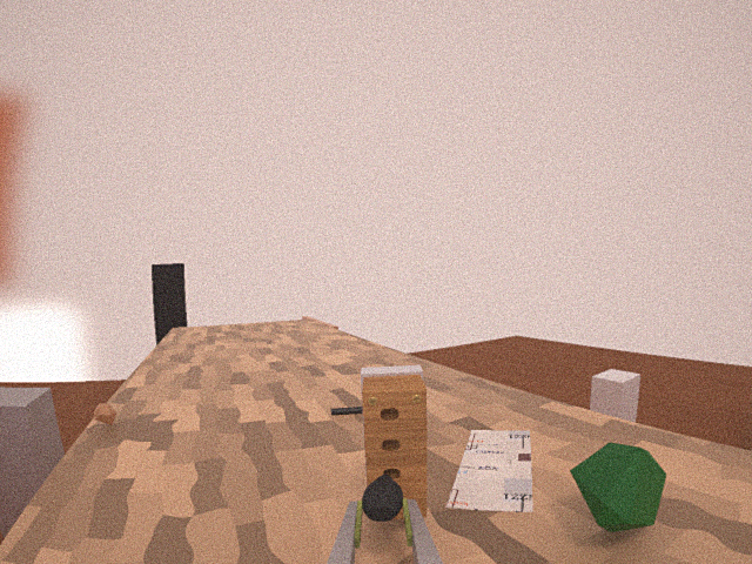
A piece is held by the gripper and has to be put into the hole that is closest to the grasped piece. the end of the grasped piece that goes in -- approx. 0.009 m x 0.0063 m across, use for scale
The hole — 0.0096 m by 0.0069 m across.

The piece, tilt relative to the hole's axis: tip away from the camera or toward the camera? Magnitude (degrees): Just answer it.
0°
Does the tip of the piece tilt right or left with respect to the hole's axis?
right
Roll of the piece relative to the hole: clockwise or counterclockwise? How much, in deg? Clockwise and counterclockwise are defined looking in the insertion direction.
counterclockwise, 1°
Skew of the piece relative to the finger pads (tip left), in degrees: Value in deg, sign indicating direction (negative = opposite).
-4
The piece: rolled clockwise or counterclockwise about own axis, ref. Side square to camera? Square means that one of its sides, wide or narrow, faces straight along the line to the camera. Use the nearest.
counterclockwise
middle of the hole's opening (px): (391, 474)
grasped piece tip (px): (384, 476)
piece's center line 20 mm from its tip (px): (383, 495)
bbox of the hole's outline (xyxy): [383, 469, 400, 479]
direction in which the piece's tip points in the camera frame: [0.07, -0.01, 1.00]
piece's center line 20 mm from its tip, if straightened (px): (385, 495)
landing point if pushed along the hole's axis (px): (384, 474)
